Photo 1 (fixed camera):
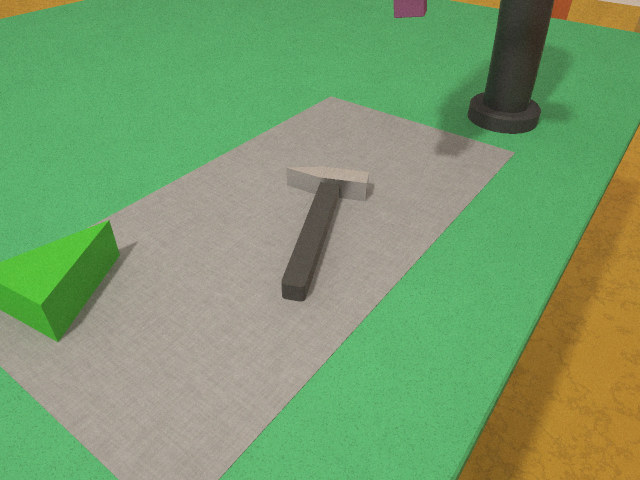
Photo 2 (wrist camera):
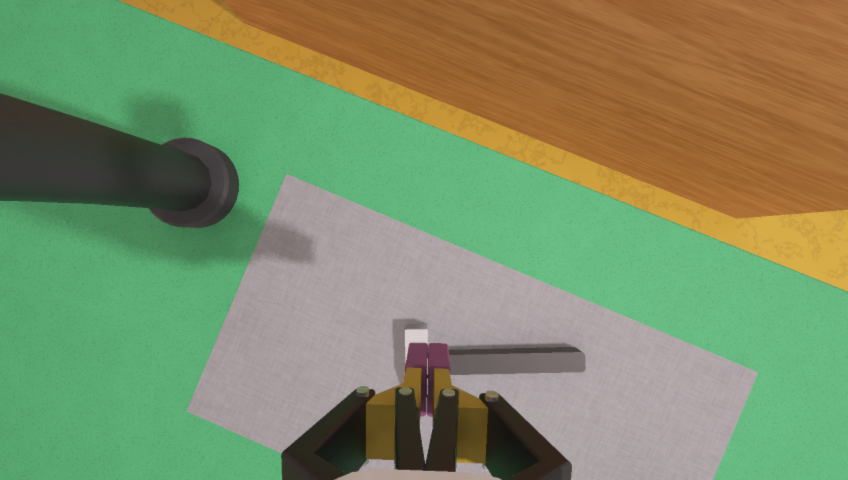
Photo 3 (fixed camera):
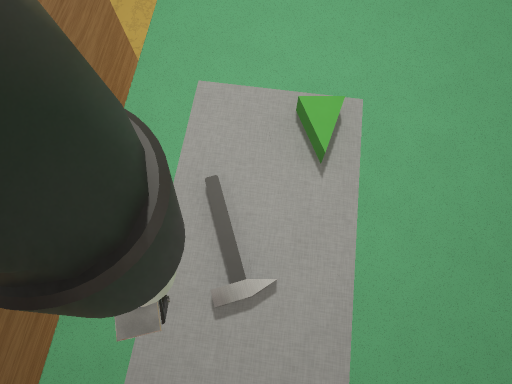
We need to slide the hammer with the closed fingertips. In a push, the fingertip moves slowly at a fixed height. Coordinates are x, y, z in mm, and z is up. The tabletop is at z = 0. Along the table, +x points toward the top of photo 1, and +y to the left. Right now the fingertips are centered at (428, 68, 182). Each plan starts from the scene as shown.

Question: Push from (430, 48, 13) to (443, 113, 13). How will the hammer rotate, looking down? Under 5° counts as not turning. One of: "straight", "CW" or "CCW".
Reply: straight

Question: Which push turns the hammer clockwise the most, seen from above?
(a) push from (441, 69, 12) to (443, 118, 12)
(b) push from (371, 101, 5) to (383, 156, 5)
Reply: (b)

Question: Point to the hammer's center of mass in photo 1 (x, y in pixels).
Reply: (332, 187)

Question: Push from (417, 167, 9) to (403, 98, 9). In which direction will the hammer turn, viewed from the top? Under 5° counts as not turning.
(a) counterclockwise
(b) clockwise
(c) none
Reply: a

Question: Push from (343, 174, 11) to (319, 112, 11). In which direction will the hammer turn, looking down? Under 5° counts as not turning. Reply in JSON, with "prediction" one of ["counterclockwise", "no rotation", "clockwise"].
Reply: {"prediction": "counterclockwise"}

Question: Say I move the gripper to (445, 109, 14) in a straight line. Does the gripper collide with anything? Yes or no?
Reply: Yes
